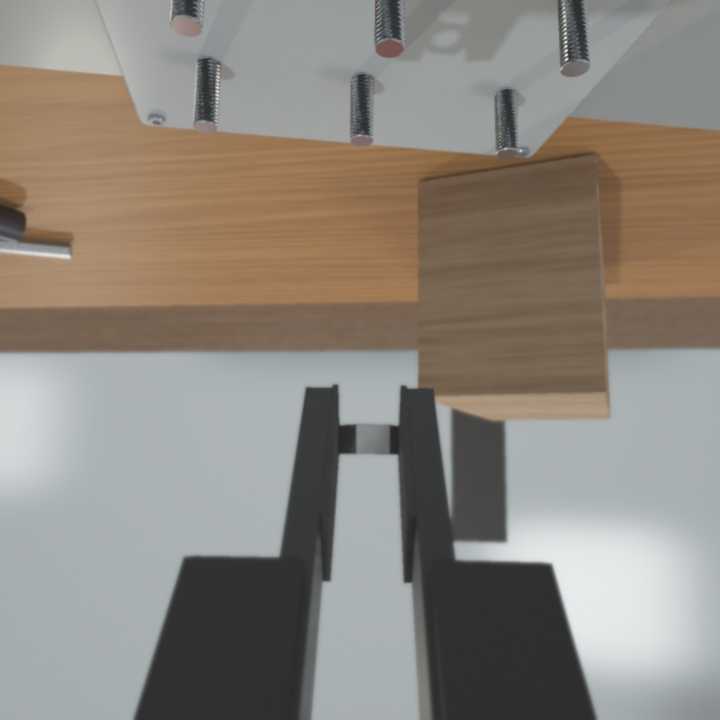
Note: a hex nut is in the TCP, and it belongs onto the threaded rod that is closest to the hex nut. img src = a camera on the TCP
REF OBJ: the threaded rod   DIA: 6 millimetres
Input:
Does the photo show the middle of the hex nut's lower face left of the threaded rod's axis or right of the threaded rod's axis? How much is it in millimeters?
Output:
Left, 3.1 mm
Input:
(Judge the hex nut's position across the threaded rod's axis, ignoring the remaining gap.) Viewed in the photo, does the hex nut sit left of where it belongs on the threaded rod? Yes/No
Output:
Yes
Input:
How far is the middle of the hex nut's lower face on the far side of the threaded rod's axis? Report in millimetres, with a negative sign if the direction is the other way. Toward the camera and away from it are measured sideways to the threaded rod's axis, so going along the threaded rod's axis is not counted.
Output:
-1.6
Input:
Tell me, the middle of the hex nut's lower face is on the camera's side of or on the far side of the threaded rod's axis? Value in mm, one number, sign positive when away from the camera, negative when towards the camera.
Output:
-1.6
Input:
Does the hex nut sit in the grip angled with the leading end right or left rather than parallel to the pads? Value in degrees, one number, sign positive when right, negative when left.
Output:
0
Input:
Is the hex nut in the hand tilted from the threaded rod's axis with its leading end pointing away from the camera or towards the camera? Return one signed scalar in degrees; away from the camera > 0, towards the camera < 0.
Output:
0
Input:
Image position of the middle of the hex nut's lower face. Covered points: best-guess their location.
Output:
[368, 424]
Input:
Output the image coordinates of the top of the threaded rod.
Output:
[389, 49]
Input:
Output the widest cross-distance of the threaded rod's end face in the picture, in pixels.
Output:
30 px
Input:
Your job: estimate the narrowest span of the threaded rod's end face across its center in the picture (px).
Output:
19 px
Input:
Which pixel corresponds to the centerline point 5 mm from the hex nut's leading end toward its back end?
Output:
[368, 454]
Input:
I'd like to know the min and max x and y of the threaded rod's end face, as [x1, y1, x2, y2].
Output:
[374, 39, 404, 58]
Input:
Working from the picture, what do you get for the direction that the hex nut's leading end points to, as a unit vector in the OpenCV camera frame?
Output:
[0.01, -0.99, 0.15]
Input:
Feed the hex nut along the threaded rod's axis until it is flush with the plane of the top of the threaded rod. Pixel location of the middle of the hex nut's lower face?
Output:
[373, 43]
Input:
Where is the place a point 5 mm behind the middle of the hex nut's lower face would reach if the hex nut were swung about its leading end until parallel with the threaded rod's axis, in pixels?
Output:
[368, 454]
